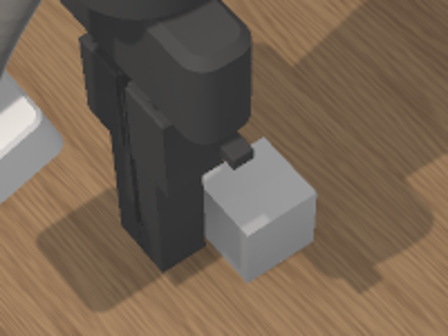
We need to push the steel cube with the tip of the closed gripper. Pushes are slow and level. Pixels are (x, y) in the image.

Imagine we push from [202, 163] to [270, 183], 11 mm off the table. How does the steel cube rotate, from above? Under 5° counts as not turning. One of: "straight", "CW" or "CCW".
CW
